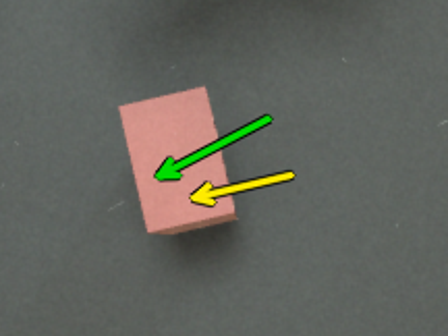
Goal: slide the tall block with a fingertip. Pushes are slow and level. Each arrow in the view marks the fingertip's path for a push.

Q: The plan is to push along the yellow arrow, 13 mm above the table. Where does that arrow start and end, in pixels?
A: From [291, 175] to [194, 197]

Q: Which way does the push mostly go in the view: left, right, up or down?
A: left

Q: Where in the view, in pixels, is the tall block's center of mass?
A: [185, 170]

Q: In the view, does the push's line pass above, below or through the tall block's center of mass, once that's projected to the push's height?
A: Below it

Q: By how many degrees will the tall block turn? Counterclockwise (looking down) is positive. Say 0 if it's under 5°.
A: -31
